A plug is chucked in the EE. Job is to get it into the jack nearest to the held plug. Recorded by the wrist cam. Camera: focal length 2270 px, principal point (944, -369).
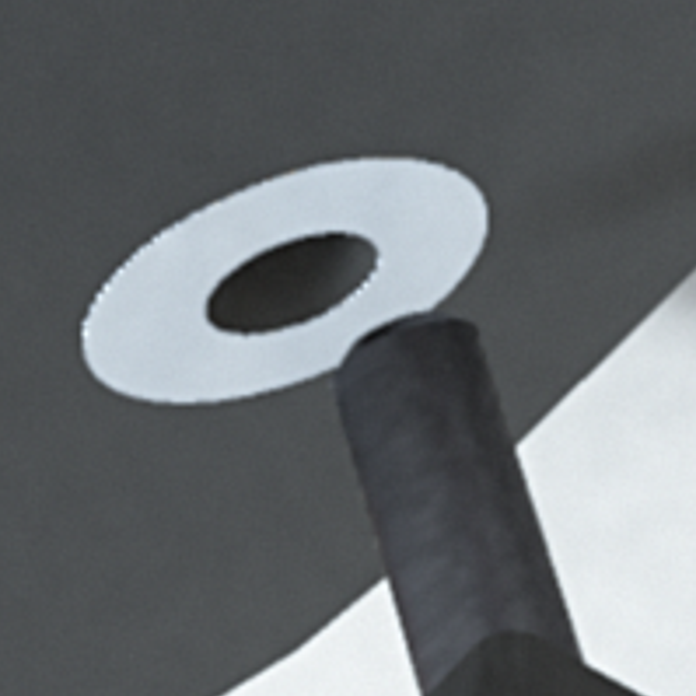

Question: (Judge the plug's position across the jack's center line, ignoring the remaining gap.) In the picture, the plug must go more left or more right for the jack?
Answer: More left
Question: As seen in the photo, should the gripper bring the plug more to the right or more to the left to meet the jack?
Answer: It should bring it more to the left.
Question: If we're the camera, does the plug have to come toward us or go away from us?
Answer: toward us
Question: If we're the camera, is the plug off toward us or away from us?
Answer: away from us
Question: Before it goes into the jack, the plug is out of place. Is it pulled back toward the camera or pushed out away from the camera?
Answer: Pushed out
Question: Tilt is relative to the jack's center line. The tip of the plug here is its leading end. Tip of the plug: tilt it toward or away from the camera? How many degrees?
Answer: Away, 5.9°
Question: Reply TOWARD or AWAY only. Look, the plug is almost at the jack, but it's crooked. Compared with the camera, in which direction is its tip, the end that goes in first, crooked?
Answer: TOWARD
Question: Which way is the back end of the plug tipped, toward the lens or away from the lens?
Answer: Away from the lens
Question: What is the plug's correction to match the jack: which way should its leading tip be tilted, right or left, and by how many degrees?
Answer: Left, 1.8 degrees
